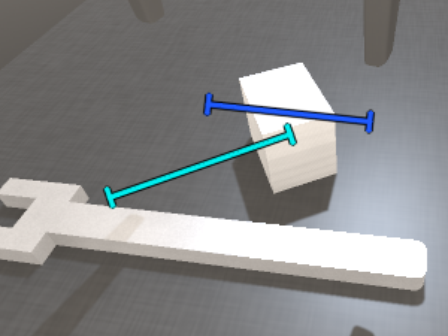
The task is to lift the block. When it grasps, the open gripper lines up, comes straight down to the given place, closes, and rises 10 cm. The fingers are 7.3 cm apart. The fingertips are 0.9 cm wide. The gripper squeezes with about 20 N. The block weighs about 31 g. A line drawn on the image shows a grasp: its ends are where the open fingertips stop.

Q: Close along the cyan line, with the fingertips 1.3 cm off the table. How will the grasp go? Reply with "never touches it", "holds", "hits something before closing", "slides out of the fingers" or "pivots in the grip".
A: hits something before closing
